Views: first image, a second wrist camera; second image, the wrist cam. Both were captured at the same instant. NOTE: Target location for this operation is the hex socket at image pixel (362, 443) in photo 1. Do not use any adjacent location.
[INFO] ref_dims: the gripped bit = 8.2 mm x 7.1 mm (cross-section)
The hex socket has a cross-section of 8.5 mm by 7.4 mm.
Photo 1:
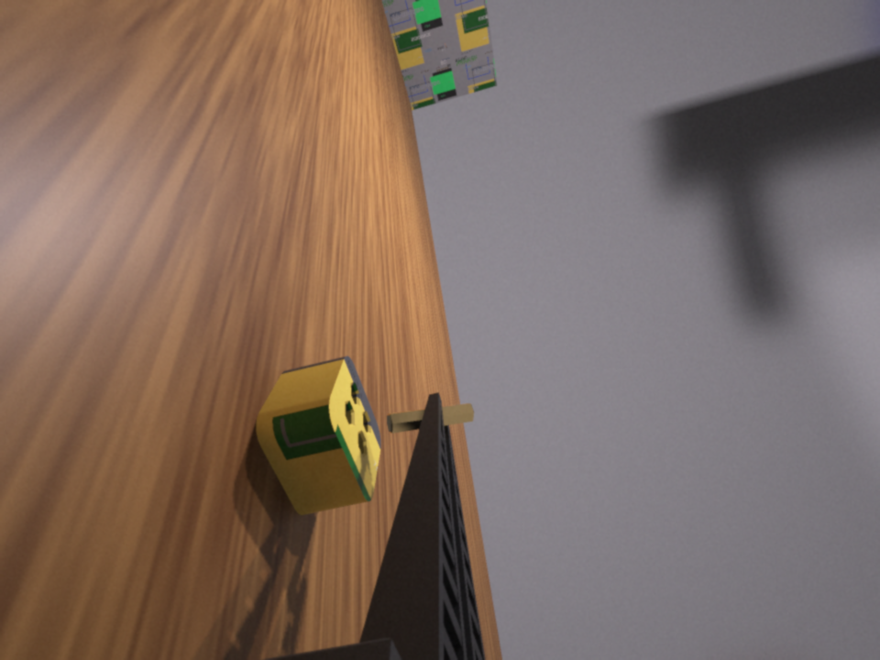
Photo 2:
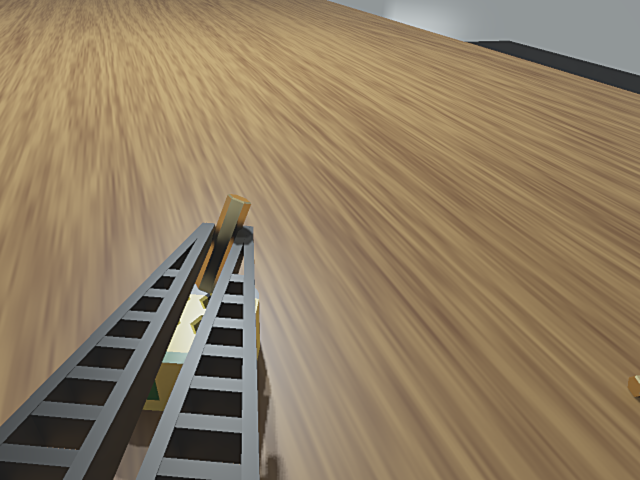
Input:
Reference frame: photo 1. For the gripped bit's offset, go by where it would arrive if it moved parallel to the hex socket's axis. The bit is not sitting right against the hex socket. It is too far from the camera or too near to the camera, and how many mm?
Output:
Too far from the camera, by 5.6 mm.

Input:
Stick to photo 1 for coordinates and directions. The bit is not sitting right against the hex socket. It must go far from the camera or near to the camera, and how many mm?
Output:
Near to the camera, by 5.6 mm.

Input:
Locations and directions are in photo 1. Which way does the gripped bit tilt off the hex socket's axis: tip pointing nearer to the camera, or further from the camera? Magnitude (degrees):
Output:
27 deg nearer

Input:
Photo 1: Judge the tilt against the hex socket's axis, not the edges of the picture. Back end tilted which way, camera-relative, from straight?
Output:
Away from the camera.
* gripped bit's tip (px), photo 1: [388, 423]
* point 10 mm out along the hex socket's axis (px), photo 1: [388, 437]
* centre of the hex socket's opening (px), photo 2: [205, 324]
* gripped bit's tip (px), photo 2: [205, 288]
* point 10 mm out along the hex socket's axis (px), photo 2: [202, 302]
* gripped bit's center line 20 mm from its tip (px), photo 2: [225, 236]
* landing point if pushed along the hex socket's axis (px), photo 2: [208, 309]
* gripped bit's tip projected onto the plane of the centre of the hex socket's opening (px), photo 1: [364, 428]

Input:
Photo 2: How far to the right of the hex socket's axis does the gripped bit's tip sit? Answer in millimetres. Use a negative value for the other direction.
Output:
+1.5

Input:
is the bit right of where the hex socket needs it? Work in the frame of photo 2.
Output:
yes
